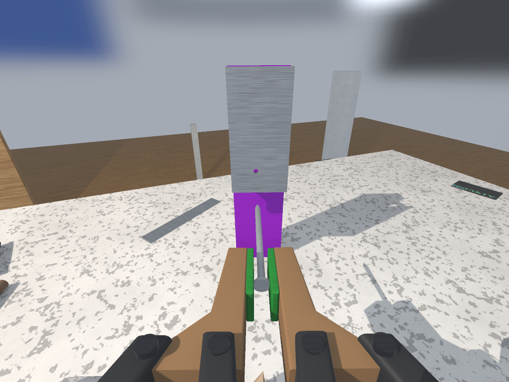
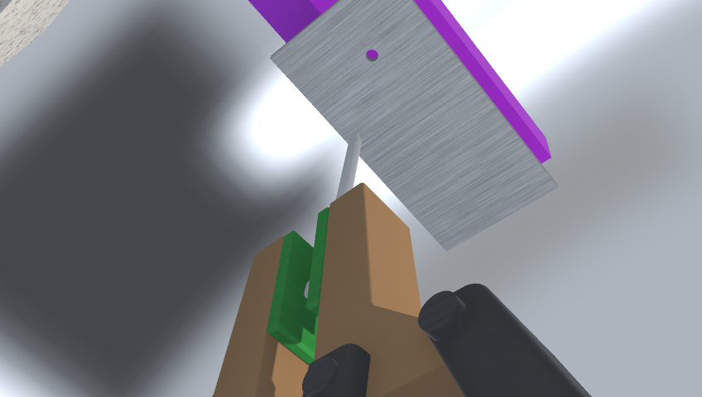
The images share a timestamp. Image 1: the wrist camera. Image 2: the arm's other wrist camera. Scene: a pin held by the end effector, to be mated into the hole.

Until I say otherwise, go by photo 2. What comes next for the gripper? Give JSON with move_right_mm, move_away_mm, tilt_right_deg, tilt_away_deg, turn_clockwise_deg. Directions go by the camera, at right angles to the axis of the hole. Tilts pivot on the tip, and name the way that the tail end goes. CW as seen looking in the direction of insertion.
{"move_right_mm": -0.2, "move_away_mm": 0.1, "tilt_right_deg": 0, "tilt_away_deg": 0, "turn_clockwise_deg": 0}
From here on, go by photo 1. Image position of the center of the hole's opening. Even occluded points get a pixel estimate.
x=255, y=171
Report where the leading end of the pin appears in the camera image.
x=257, y=204
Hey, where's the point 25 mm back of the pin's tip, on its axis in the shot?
x=259, y=235
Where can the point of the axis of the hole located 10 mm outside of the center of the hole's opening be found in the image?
x=256, y=177
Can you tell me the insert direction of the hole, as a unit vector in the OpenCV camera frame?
[-0.02, -0.46, 0.89]
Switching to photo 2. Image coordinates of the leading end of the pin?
x=356, y=133
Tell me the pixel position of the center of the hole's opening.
x=372, y=55
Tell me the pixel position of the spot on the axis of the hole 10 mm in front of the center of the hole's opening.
x=369, y=70
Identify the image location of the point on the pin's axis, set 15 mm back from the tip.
x=349, y=169
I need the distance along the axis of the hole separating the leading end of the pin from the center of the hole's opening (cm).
4.39 cm
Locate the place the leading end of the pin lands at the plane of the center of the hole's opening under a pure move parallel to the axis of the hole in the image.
x=372, y=55
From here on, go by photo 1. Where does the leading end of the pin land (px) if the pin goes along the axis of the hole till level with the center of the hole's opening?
x=255, y=171
